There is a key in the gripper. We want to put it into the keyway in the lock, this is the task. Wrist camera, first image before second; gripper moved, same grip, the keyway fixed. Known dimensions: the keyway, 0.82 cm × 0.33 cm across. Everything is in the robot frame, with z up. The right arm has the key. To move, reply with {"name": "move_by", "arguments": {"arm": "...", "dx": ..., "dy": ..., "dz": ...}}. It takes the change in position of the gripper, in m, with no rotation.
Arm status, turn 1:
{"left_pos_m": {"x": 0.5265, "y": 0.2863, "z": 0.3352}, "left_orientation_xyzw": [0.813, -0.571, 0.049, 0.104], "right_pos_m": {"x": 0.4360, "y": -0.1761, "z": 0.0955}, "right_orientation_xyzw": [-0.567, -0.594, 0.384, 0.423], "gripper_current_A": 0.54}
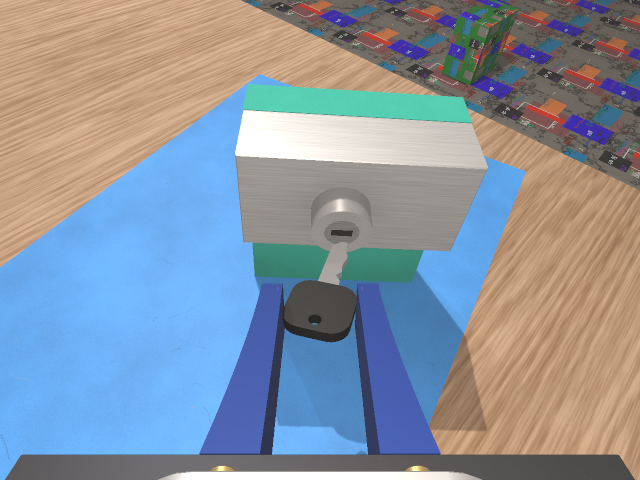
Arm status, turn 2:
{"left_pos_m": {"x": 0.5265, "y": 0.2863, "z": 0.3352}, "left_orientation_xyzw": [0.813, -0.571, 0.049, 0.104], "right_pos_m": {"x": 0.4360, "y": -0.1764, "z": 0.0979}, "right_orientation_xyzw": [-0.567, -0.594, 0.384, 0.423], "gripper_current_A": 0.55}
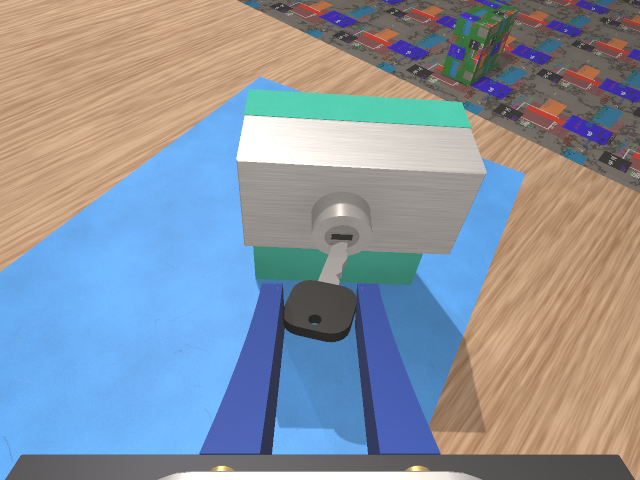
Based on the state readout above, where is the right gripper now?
{"x": 0.4360, "y": -0.1764, "z": 0.0979}
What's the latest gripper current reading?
0.55 A
